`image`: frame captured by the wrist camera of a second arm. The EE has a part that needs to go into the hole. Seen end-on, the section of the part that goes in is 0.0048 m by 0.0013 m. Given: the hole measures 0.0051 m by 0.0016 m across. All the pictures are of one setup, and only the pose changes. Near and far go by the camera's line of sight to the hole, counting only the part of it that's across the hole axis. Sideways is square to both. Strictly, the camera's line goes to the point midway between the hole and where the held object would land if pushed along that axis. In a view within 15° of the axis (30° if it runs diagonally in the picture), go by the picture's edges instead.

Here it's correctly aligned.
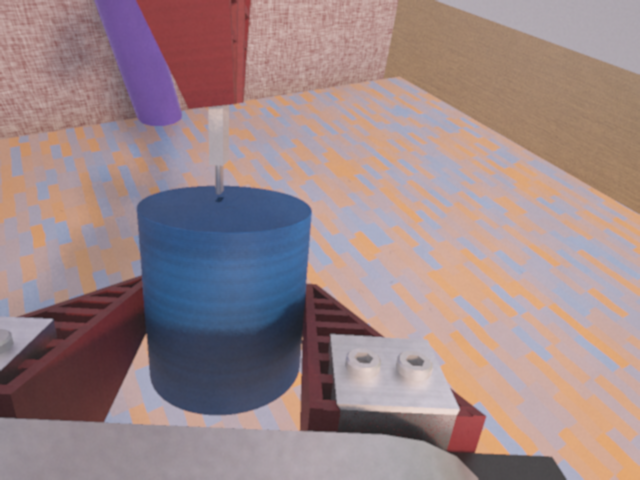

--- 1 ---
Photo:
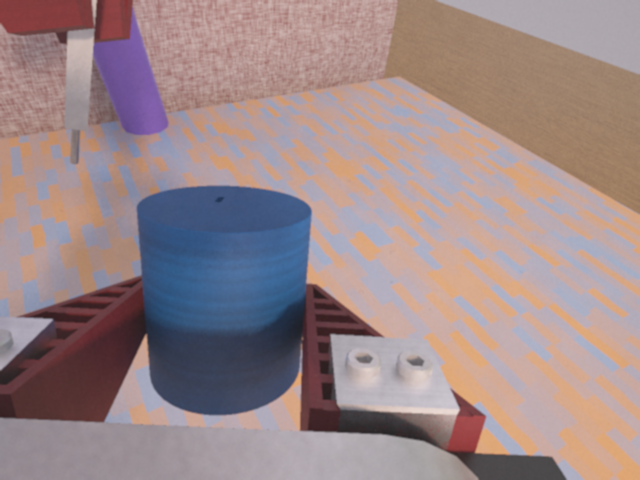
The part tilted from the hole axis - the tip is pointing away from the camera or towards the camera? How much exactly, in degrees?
away, 19°
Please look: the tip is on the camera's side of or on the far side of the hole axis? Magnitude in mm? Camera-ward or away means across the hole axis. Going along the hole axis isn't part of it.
camera's side, 17 mm
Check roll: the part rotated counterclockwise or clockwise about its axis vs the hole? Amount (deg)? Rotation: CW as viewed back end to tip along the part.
counterclockwise, 25°
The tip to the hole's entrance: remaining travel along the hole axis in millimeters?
12 mm

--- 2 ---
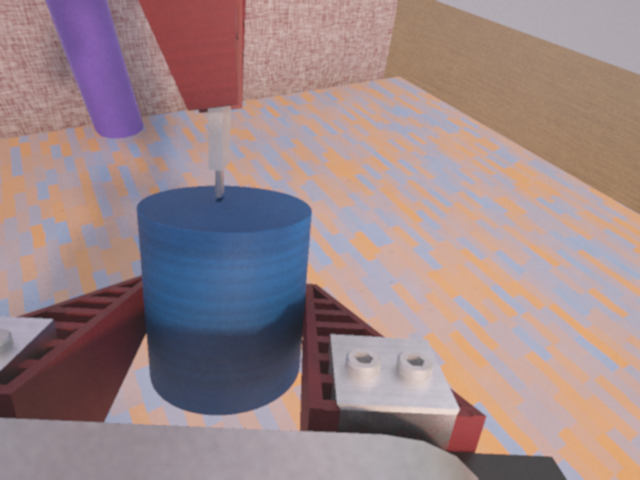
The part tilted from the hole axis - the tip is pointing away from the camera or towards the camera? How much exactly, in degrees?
away, 5°
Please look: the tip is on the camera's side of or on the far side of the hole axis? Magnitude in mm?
0 mm
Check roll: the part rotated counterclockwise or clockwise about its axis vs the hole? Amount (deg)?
clockwise, 3°
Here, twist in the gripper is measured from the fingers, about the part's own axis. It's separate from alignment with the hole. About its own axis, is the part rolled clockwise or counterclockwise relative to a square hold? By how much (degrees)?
clockwise, 7°
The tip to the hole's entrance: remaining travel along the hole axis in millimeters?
1 mm

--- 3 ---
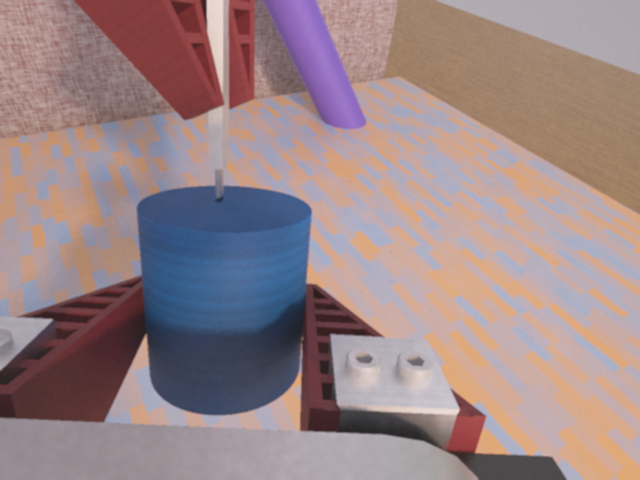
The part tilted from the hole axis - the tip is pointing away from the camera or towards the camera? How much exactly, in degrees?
0°
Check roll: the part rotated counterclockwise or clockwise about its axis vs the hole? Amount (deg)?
0°
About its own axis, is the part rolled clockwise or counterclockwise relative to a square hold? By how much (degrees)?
counterclockwise, 26°
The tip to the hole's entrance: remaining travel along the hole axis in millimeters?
1 mm

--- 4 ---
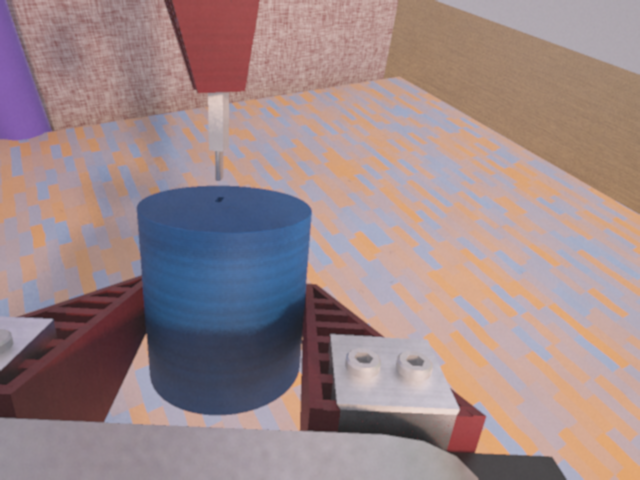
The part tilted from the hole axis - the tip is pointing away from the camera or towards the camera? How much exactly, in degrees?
0°
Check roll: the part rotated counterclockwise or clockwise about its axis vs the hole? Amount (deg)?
0°
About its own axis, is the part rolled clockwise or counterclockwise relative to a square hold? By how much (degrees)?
clockwise, 19°
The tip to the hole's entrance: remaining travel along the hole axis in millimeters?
5 mm

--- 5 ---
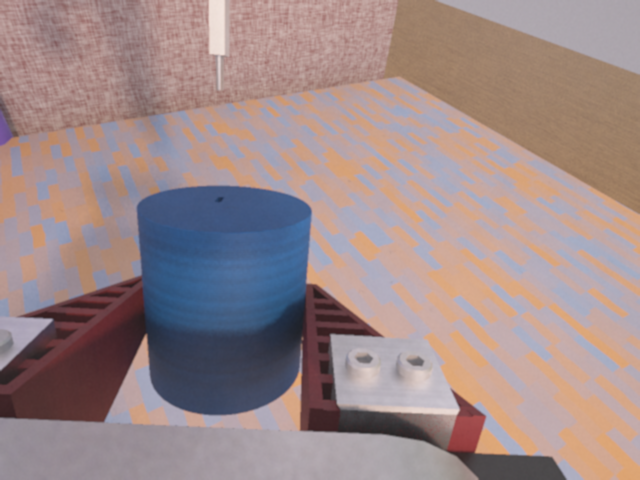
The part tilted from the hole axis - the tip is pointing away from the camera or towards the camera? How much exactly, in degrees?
away, 1°
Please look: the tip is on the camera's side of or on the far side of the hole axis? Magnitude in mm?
far side, 1 mm
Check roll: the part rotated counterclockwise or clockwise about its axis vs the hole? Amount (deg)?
counterclockwise, 3°
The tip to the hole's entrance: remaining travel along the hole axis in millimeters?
25 mm

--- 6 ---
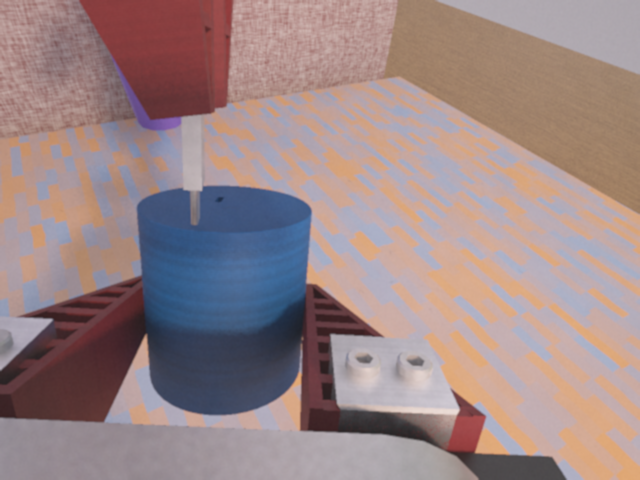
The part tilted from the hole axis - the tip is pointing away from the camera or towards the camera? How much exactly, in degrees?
away, 2°
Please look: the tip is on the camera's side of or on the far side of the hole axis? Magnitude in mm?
camera's side, 21 mm
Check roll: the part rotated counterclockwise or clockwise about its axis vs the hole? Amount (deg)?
counterclockwise, 9°
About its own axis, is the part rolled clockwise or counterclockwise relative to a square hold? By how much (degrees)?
counterclockwise, 9°
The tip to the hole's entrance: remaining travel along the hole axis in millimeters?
1 mm

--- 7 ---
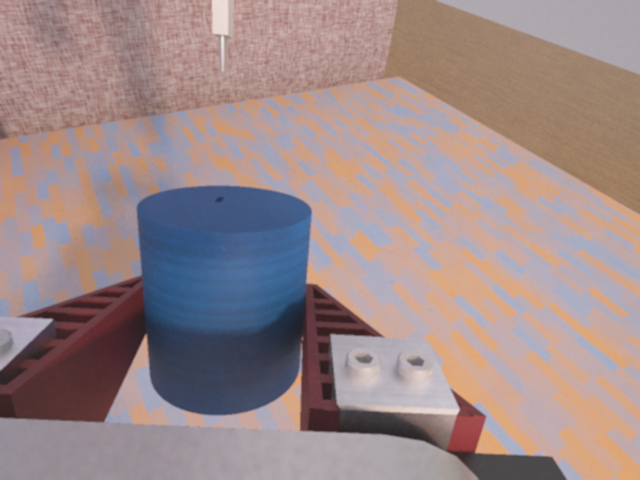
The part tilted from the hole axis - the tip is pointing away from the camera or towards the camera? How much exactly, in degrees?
0°
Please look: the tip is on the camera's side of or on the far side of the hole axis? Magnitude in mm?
camera's side, 1 mm
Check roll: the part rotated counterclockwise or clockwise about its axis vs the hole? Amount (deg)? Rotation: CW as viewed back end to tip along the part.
counterclockwise, 1°
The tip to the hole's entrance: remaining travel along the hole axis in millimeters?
28 mm
